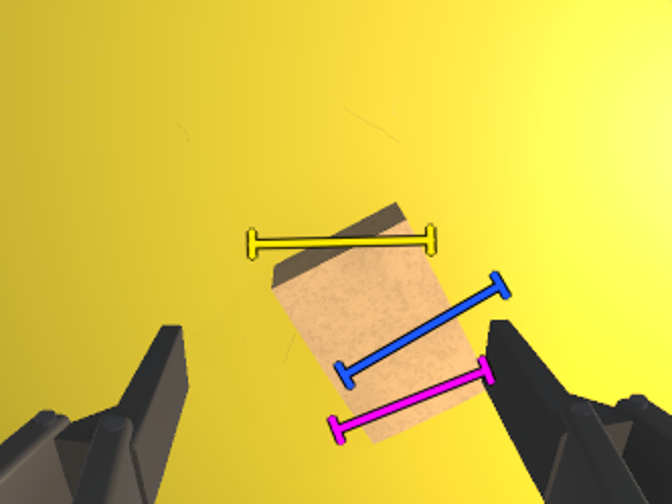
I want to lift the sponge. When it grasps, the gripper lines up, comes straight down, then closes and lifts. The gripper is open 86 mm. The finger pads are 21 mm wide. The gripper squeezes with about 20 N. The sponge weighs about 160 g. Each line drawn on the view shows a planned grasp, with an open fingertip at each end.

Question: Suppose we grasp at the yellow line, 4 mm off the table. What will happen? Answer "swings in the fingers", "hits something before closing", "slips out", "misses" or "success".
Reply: slips out
